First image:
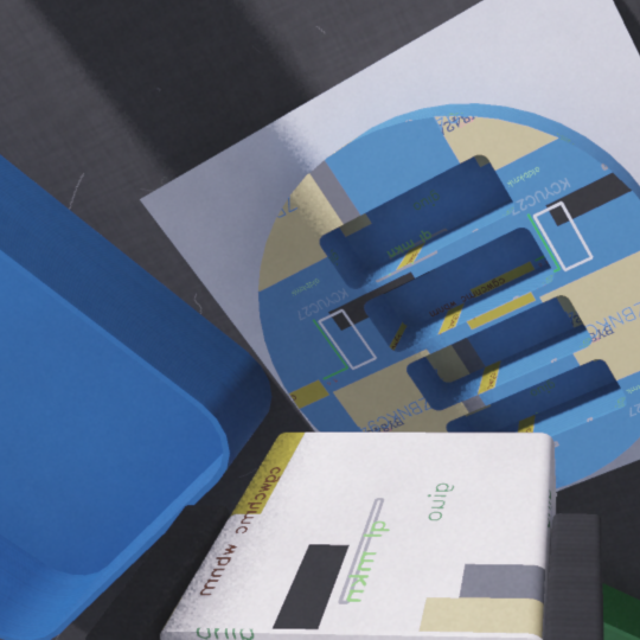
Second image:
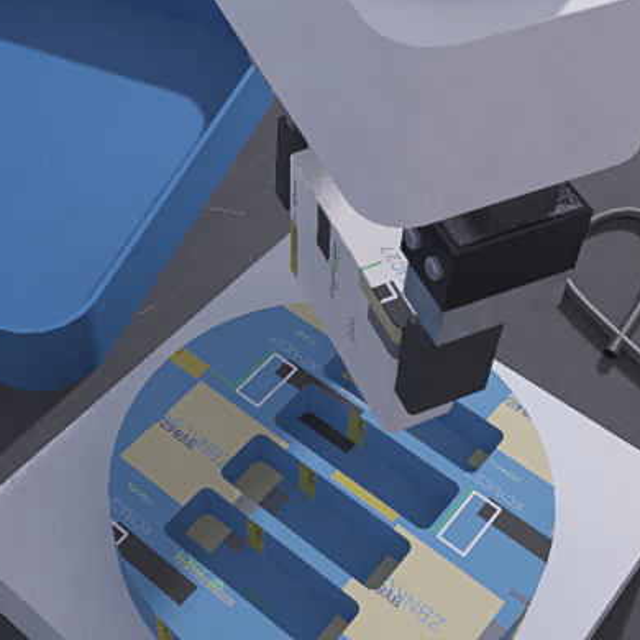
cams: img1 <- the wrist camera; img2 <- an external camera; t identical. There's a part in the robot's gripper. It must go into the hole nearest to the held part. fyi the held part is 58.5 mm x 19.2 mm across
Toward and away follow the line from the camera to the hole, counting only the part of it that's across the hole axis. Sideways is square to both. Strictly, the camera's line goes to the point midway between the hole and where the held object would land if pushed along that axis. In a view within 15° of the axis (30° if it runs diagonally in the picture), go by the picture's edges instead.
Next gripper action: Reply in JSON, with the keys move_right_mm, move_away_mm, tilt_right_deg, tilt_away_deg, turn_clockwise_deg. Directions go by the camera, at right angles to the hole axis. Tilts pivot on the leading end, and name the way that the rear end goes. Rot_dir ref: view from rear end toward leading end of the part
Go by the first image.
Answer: {"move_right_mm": -6.4, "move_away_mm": -5.4, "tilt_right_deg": -2, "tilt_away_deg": -2, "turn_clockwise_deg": -27}
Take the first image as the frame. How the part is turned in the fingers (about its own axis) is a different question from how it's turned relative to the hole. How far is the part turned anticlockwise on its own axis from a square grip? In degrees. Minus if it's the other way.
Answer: 0
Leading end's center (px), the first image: (418, 467)
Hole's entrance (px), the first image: (457, 292)
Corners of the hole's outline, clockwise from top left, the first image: (360, 304), (526, 223), (558, 279), (394, 354)
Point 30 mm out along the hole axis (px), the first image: (436, 343)
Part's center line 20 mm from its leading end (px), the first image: (394, 547)
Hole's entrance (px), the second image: (364, 453)
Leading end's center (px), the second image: (367, 333)
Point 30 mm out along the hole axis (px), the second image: (373, 397)
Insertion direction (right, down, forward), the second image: [-0.02, 0.67, 0.74]
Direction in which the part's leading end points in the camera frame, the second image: [0.02, 0.64, 0.77]
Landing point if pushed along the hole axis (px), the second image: (348, 471)
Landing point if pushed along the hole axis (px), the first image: (471, 313)
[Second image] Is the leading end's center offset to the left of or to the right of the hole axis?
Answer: Left
